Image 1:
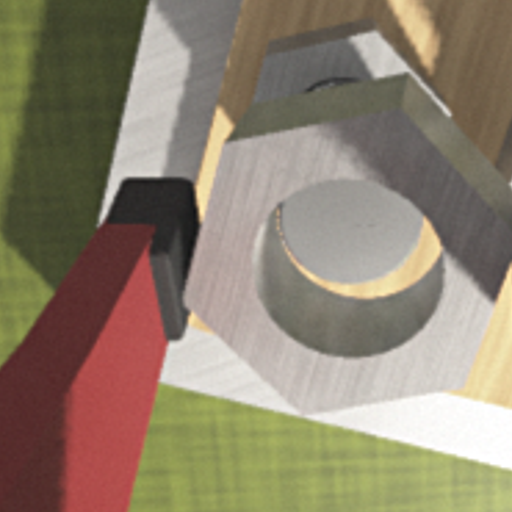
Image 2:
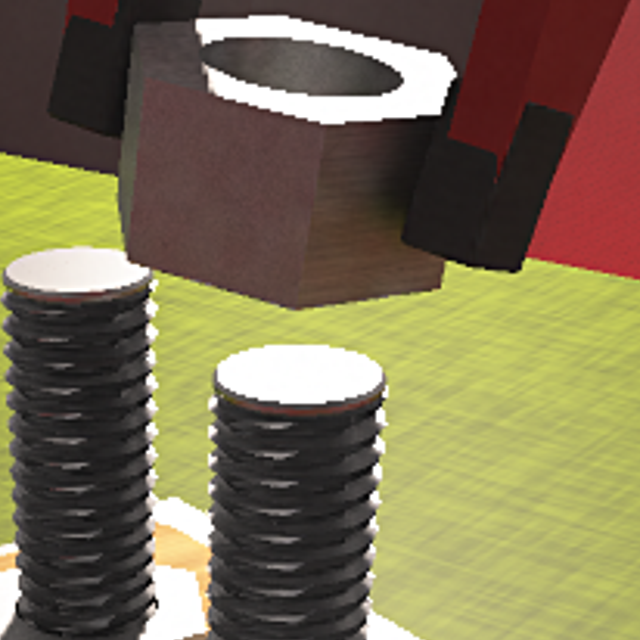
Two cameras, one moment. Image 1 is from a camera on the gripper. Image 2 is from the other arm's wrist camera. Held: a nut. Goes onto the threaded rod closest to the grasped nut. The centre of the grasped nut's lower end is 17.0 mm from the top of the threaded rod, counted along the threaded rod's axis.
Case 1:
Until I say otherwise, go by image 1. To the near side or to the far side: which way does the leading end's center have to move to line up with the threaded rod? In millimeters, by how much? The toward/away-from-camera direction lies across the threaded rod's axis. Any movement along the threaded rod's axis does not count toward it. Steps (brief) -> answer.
Image 1: leading end at (362, 218), threaded rod at (351, 218)
Image 2: leading end at (274, 244), threaded rod at (299, 372)
Let g be the gap along the axis, d the offset away from image 1's camera, and s the offset to the right in image 1
s ≈ 1.6 mm
In image 1 it looks 0.2 mm out along the axis: 0.29 g + 0.96 d - 0.01 s = 0.2
In image 2 it looks 14.9 mm out along the axis: 0.94 g + 0.29 d + 0.16 s = 14.9
Solving: g = 17.1 mm, d = -4.9 mm
Final answer: 4.9 mm to the far side
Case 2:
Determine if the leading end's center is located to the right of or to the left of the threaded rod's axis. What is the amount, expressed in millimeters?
1.6 mm right
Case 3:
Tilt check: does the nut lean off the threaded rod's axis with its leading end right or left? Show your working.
Leading end at (362, 218)
20 mm back along its center line: (348, 270)
If it were straight, that would be at (368, 265)
The difference has a component of 19.6 px left
At about 7.87 px/mm, that's 19.6 / 7.87 = 2.5 mm
Its back end leans asin(2.5 / 20) = 7° that way, so its leading end points right
Final answer: right
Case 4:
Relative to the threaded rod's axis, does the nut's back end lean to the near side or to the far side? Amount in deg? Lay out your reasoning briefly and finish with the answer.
Leading end at (362, 218)
20 mm back along its center line: (348, 270)
If it were straight, that would be at (368, 265)
The difference has a component of 4.0 px to the far side
At about 7.42 px/mm, that's 4.0 / 7.42 = 0.5 mm
Its back end leans asin(0.5 / 20) = 1° that way, so its leading end points to the near side
Final answer: 1° to the far side
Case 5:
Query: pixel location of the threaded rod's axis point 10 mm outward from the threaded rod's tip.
(353, 238)
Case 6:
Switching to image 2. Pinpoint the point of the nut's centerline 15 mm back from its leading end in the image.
(294, 115)
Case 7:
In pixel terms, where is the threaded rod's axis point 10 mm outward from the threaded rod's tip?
(303, 294)
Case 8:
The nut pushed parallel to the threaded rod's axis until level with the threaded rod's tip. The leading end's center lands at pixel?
(269, 381)
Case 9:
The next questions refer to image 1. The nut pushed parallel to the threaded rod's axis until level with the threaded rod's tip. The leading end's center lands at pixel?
(358, 186)
